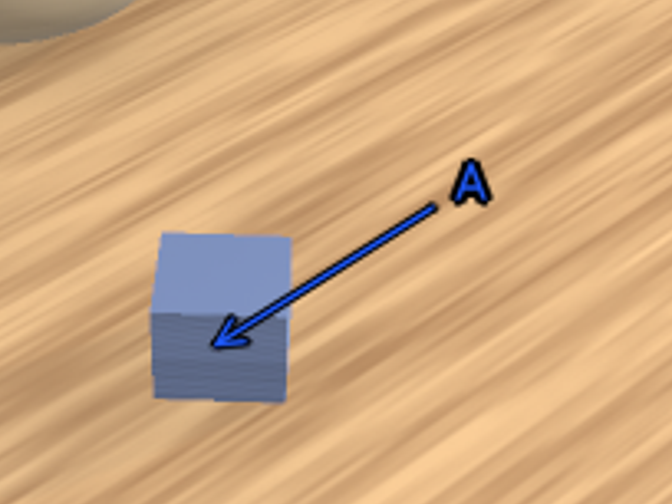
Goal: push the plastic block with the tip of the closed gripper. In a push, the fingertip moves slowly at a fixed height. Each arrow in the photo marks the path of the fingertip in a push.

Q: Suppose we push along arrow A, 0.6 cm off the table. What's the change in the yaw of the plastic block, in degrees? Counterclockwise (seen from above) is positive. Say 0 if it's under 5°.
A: -22
